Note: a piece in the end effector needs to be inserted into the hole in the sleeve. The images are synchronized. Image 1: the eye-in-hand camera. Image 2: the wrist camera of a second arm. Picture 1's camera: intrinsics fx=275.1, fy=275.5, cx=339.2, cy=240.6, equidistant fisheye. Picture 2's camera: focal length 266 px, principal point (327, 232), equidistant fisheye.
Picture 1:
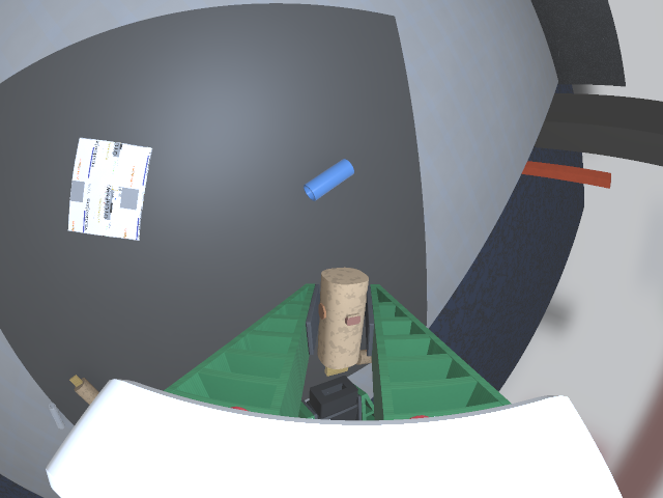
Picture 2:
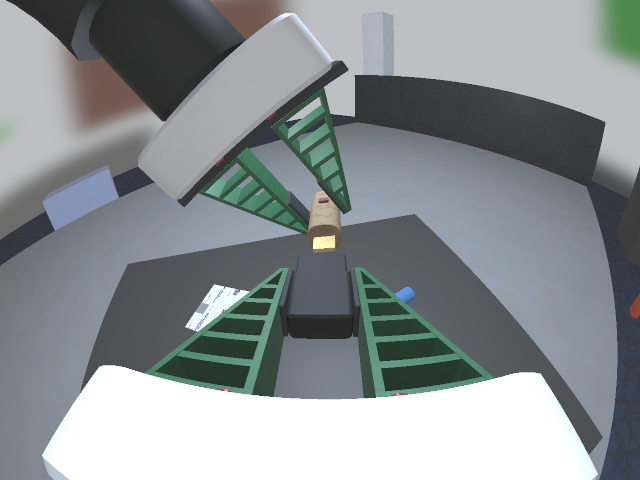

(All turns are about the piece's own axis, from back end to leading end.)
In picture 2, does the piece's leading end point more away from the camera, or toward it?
Toward
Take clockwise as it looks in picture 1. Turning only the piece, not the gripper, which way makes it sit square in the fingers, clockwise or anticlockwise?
Clockwise
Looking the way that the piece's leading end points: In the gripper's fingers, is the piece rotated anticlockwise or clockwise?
Anticlockwise
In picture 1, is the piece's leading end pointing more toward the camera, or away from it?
Away
